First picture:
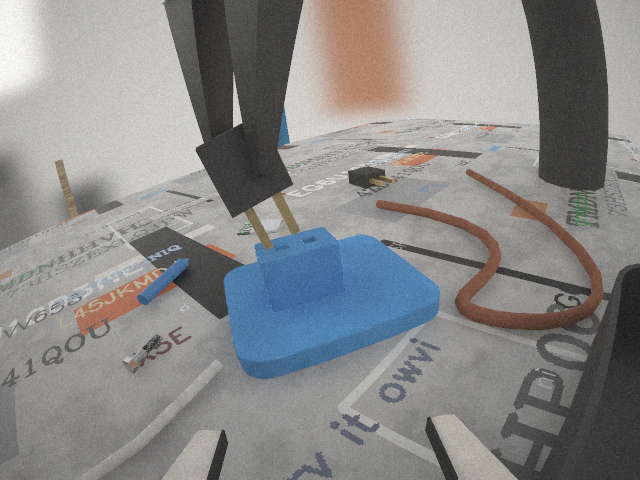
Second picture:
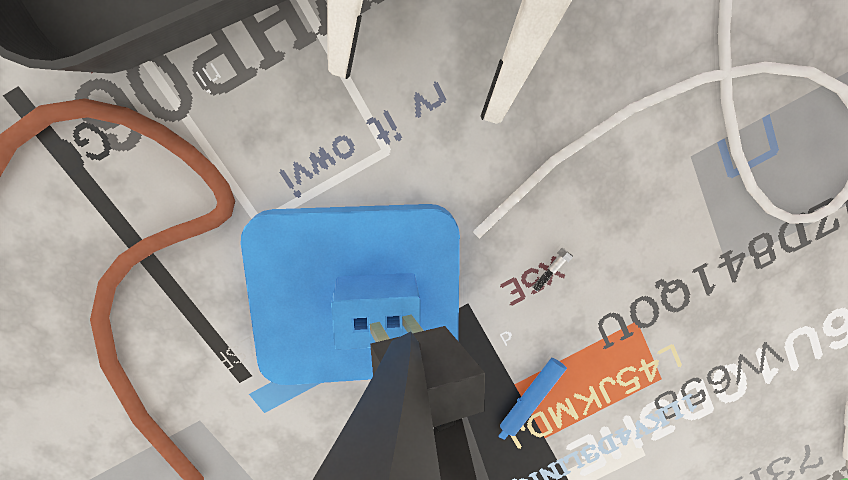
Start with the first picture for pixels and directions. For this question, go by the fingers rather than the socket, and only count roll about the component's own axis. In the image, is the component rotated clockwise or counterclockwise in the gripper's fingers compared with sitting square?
clockwise
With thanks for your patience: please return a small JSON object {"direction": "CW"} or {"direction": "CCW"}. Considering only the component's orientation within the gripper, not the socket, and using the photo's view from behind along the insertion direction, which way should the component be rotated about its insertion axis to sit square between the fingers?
{"direction": "CCW"}
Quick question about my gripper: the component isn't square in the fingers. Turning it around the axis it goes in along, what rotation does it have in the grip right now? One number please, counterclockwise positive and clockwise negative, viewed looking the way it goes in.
-28°
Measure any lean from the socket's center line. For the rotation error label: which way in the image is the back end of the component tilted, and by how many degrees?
Left, 16°
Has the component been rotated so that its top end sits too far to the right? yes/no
no
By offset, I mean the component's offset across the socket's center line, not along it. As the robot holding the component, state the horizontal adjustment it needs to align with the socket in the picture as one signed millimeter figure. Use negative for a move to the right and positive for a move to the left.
-5 mm
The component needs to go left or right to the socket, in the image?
Right
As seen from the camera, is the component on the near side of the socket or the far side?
near
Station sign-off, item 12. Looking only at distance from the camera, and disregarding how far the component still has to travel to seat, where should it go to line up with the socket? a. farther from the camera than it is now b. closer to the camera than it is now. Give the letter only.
a
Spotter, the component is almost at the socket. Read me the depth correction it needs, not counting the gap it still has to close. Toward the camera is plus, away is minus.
-3 mm
